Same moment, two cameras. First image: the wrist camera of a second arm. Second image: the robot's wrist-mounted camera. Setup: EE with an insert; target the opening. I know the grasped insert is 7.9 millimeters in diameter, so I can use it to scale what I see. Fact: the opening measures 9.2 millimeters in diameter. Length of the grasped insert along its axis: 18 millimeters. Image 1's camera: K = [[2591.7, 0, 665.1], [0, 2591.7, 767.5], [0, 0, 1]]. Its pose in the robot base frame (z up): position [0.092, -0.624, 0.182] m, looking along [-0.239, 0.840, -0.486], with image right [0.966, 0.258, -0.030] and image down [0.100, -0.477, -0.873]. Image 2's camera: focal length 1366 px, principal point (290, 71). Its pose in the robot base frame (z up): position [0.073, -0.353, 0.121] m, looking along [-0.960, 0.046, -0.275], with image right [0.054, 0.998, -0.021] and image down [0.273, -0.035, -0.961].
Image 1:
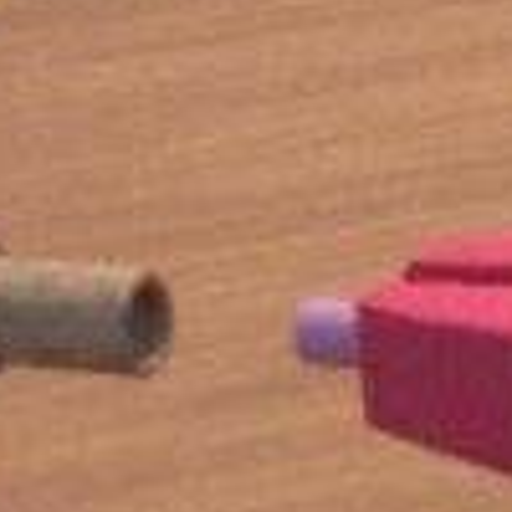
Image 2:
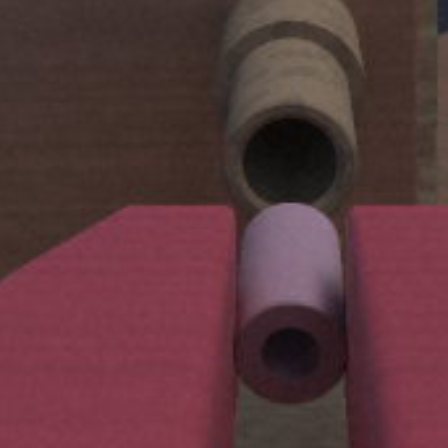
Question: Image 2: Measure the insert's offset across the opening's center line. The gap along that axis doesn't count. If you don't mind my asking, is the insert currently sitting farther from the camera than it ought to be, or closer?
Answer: closer
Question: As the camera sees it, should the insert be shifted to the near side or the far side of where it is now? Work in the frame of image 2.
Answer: the far side
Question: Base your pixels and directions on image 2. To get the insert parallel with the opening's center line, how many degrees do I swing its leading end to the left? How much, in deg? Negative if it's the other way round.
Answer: 0
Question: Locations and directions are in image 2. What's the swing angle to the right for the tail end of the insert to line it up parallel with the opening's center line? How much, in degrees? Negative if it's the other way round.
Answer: 0
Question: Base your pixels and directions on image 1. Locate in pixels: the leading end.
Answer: (307, 332)
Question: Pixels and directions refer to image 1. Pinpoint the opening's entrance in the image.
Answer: (150, 323)
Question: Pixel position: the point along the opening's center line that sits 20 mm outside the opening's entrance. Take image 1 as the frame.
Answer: (298, 336)
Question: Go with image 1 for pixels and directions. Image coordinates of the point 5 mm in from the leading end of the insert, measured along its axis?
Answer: (345, 335)
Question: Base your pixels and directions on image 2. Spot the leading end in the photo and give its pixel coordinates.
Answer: (290, 248)
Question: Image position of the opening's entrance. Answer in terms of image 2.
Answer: (290, 166)
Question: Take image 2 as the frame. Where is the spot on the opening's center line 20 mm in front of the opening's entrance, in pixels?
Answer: (290, 249)
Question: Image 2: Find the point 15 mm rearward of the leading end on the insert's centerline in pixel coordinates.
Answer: (290, 334)
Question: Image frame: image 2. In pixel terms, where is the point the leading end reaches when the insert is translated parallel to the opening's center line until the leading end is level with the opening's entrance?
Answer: (290, 159)
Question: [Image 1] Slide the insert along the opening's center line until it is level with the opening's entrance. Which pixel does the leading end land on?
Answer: (149, 318)
